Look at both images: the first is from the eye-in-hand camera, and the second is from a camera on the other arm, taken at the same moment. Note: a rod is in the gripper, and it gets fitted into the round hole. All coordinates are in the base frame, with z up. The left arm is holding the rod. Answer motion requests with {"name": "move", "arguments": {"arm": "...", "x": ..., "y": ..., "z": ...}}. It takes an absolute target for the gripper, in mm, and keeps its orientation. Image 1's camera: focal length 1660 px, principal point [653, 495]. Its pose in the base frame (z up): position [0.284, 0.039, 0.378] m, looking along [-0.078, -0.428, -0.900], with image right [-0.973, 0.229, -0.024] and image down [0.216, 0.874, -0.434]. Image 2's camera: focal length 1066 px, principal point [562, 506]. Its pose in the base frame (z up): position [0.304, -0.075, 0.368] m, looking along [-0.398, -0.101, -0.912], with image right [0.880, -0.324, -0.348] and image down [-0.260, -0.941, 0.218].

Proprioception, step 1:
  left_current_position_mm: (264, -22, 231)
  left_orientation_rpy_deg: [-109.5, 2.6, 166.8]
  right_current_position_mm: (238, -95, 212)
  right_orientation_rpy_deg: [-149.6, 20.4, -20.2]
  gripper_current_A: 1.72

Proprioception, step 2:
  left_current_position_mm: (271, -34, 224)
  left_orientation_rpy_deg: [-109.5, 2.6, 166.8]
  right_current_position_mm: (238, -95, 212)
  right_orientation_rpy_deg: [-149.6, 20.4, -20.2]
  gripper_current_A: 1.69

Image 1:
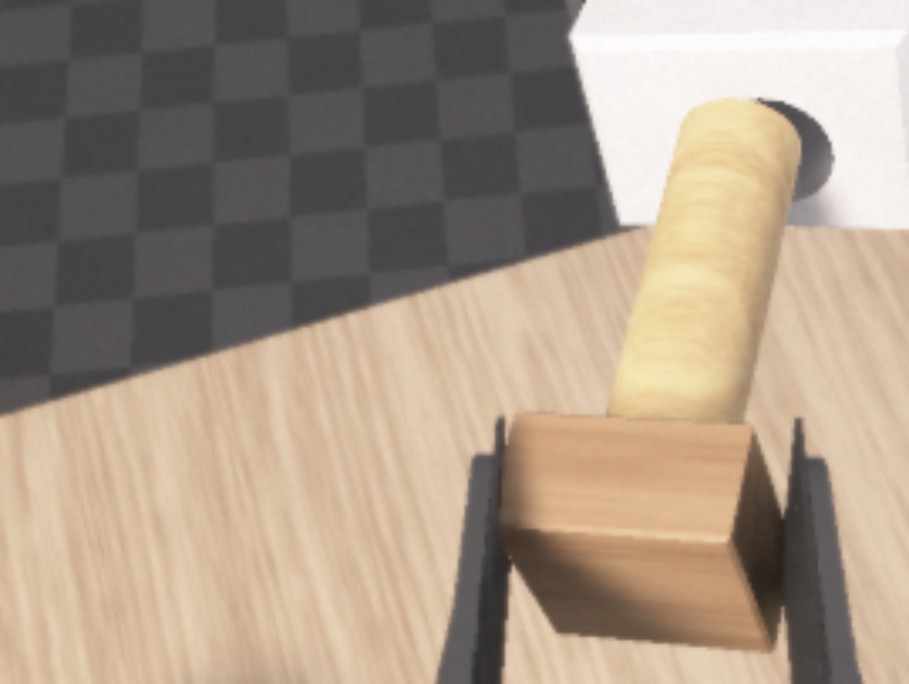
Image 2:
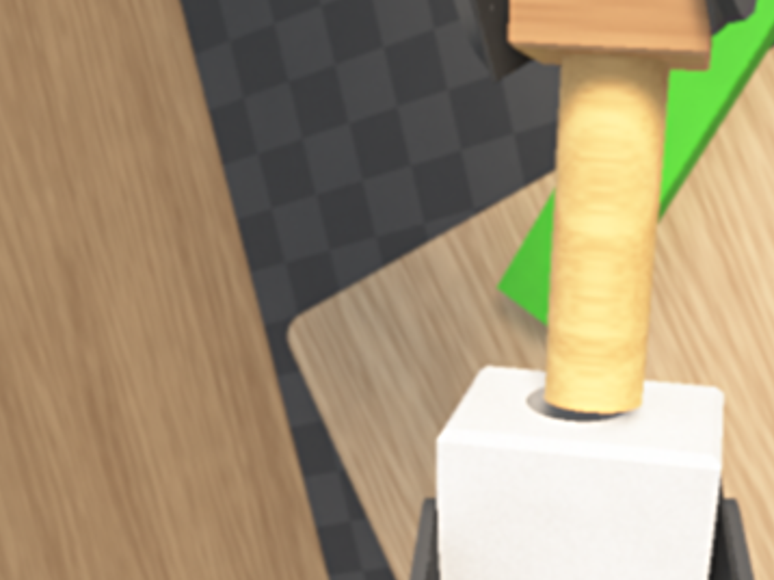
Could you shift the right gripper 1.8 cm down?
{"name": "move", "arguments": {"arm": "right", "x": 238, "y": -95, "z": 194}}
